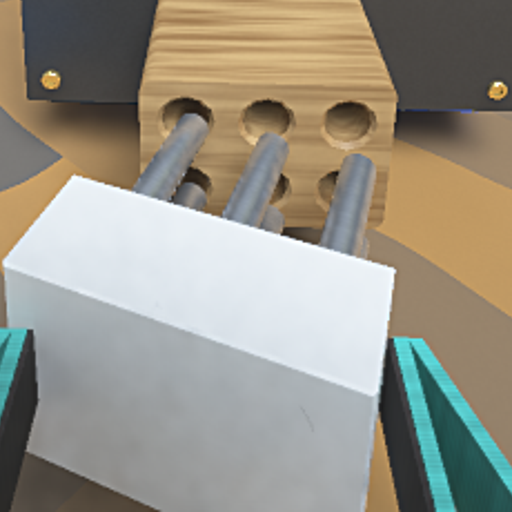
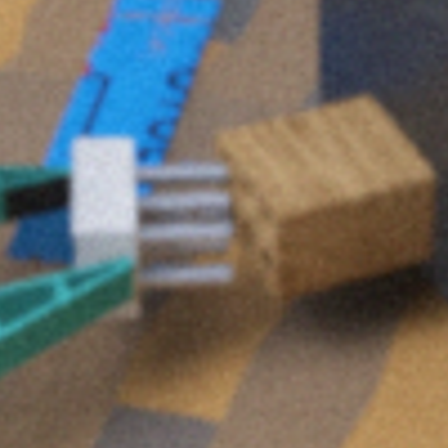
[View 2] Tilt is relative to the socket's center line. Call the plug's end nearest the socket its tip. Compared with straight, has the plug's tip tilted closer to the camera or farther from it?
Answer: Closer to the camera.

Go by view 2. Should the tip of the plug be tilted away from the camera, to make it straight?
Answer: Yes

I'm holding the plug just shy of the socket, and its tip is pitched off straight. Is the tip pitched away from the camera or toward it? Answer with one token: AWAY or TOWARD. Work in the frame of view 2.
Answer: TOWARD

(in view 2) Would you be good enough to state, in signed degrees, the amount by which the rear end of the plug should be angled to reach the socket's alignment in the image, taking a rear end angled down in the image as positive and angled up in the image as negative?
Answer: +13°

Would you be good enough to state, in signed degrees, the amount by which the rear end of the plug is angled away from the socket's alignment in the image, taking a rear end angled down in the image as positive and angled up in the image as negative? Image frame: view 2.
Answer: -13°
